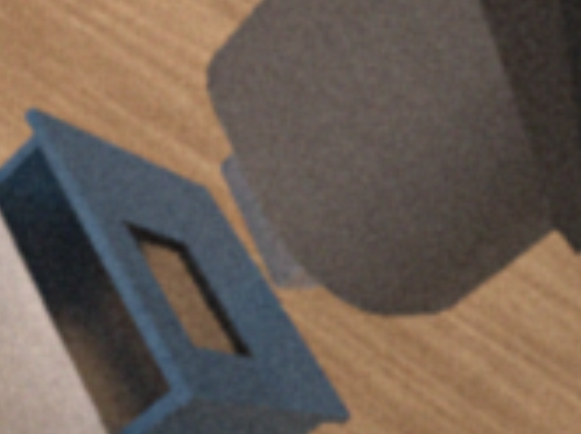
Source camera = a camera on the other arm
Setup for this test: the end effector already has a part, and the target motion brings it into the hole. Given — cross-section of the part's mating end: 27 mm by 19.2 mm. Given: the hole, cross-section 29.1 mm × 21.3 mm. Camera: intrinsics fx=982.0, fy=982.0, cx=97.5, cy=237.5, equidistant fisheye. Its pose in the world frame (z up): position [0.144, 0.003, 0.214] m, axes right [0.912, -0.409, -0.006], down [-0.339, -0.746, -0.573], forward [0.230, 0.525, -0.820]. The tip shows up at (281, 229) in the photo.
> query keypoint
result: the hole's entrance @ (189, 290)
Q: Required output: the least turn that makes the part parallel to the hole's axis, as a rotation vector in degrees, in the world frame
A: [-5, 18, 6]

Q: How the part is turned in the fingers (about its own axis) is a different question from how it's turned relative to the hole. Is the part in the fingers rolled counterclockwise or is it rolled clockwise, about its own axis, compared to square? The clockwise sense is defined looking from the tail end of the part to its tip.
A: Counterclockwise

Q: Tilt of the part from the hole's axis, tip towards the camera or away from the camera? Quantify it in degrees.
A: Away, 19°

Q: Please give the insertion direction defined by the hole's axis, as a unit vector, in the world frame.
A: [-0.75, 0.00, -0.66]

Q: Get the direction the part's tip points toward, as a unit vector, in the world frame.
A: [-0.50, 0.14, -0.85]

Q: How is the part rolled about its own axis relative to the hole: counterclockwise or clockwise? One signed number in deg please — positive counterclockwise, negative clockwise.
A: 0

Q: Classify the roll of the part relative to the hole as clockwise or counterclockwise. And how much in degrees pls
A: 0°

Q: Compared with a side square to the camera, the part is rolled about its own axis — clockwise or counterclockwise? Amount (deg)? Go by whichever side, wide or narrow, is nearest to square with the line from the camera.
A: Clockwise, 28°

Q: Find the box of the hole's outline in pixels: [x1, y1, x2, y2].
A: [125, 222, 251, 355]

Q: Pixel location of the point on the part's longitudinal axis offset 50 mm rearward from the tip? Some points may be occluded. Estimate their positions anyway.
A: (470, 54)

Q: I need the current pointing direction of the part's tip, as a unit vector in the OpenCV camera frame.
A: [-0.51, 0.56, 0.66]

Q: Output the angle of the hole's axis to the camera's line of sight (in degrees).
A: 70°

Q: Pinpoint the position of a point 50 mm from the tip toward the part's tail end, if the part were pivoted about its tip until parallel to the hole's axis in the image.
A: (483, 49)

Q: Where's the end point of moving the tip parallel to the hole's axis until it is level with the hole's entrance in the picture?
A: (197, 301)
